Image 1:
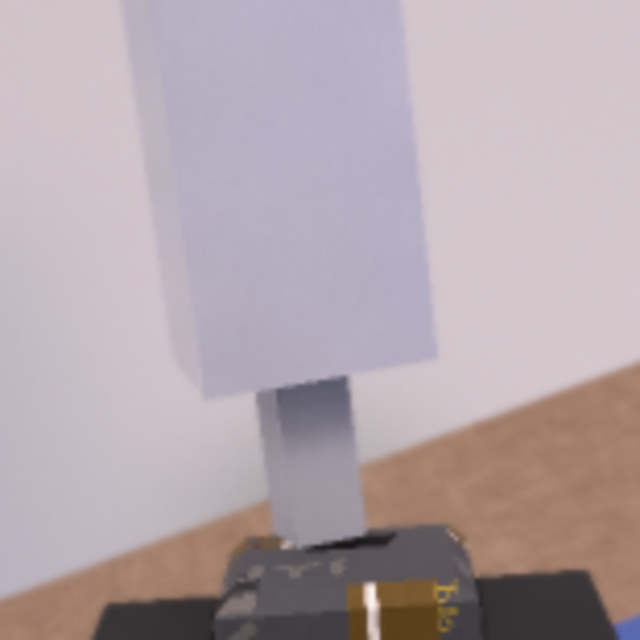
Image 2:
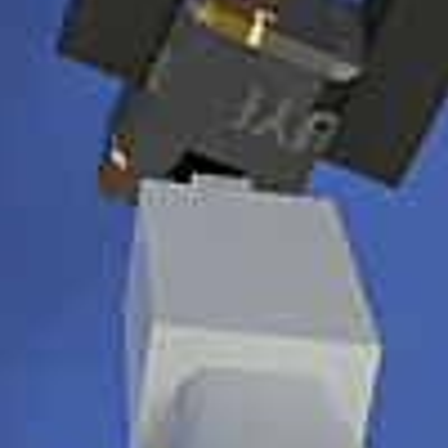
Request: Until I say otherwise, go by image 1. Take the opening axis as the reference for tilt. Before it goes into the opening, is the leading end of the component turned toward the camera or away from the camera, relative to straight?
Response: away

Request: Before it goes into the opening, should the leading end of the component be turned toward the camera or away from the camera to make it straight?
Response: toward

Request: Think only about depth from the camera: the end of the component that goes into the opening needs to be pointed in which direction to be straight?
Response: Toward the camera

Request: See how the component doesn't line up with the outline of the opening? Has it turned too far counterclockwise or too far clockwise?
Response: counterclockwise

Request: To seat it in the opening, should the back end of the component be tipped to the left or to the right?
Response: right

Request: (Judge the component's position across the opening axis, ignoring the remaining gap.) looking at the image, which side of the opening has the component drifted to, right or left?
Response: left

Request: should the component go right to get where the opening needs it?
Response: yes

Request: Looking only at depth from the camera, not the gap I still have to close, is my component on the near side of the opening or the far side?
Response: It's on the far side.
